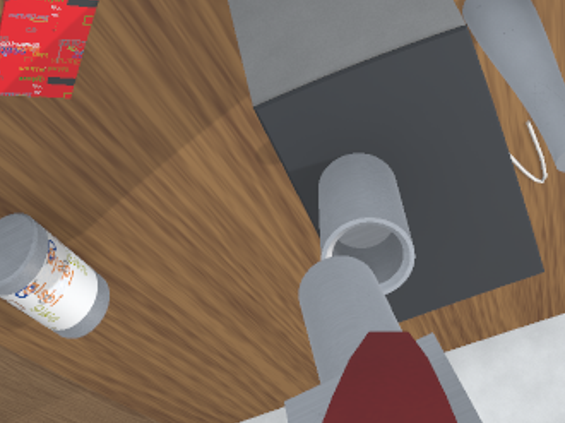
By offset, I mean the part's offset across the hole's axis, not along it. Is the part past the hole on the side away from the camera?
No

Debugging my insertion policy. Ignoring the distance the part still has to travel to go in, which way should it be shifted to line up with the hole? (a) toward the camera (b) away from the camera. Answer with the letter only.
b

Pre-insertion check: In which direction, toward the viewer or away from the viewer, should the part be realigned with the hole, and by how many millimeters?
Away from the viewer, 11 mm

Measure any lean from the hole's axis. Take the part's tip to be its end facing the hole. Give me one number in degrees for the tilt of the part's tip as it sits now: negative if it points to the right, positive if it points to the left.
+7.4°

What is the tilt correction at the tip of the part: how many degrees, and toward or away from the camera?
6.3° toward the camera

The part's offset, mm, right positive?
-8 mm

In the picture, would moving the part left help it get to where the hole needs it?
No

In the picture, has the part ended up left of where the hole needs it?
Yes
